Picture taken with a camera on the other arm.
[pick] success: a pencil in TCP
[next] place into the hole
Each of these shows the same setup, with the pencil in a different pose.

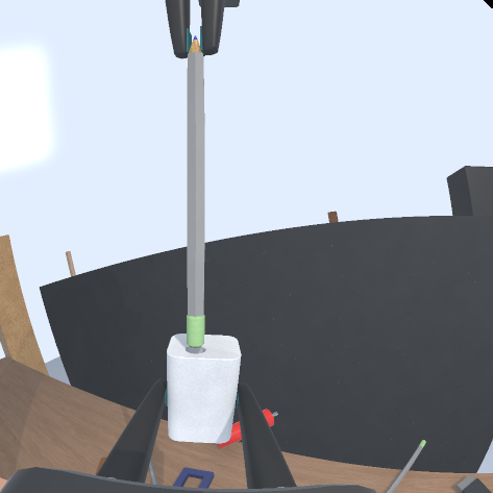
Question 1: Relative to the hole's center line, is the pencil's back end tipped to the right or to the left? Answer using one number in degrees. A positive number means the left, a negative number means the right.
1
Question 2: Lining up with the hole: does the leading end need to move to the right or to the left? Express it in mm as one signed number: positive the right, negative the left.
0.1
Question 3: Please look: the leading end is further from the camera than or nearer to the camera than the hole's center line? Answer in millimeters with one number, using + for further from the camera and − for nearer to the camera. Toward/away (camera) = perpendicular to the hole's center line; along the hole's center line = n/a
0.0
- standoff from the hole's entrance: 1.8 mm

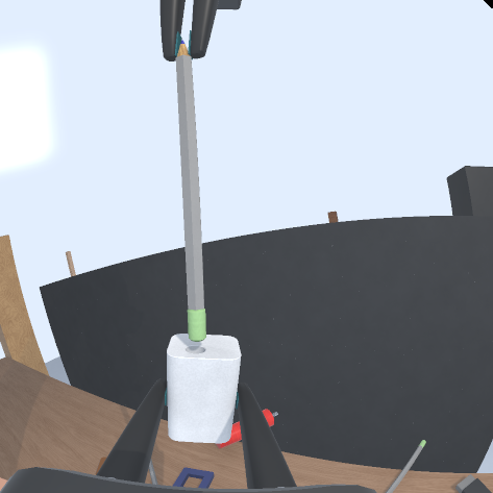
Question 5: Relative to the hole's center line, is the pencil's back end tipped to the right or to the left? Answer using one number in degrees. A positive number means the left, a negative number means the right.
4
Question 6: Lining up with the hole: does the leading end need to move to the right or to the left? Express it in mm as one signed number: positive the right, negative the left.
-0.7
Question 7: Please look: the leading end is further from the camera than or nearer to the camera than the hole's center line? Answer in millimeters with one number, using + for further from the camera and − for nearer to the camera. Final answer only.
1.7
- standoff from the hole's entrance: 3.9 mm

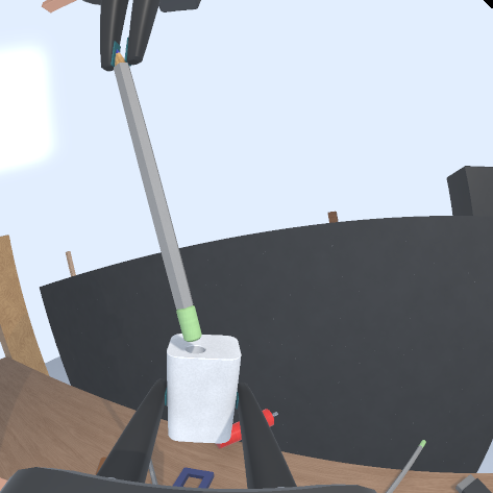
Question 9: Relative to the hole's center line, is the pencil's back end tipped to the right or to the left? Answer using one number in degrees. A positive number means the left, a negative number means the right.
16
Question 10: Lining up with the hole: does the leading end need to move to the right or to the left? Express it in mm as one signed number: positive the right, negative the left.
1.0
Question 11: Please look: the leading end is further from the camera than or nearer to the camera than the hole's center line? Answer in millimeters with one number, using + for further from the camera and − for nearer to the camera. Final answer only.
-4.1
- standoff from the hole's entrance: 6.2 mm

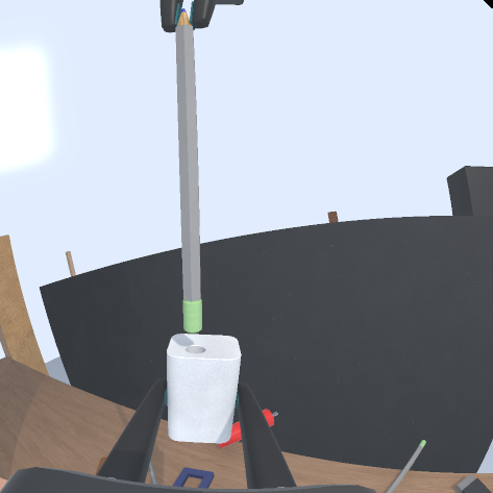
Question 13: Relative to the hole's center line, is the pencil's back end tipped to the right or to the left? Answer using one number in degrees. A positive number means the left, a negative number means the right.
3
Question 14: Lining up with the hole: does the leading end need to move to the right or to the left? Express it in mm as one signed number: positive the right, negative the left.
1.3
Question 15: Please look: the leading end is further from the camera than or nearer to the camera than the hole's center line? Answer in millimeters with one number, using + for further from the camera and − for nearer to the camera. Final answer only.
-1.2
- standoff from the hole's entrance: 9.0 mm

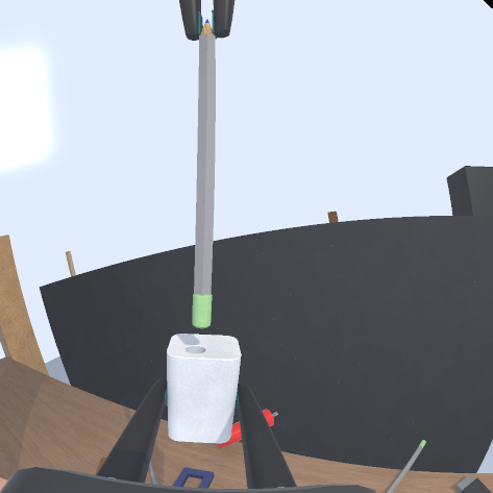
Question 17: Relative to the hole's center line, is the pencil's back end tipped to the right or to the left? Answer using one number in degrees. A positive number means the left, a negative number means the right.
0
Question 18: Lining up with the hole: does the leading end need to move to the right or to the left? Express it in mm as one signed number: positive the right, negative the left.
-2.1
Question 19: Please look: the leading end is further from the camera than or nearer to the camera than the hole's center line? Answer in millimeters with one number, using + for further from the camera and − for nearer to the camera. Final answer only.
-2.1
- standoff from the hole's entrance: 11.4 mm

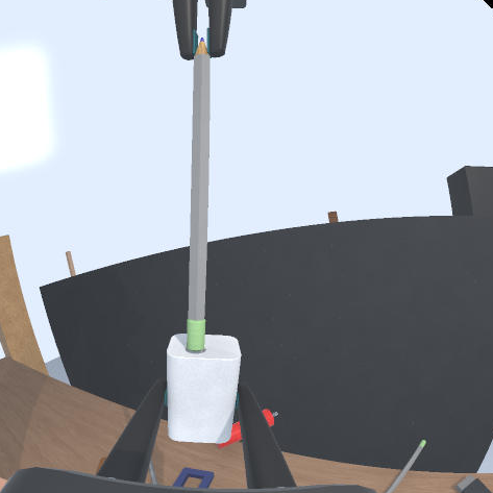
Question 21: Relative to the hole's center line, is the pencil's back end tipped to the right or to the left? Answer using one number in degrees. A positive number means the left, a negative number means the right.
0
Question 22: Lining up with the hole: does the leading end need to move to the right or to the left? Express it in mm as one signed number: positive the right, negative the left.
0.0
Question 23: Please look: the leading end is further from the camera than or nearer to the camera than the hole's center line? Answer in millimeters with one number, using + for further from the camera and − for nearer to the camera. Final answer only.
0.0
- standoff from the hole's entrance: 0.1 mm
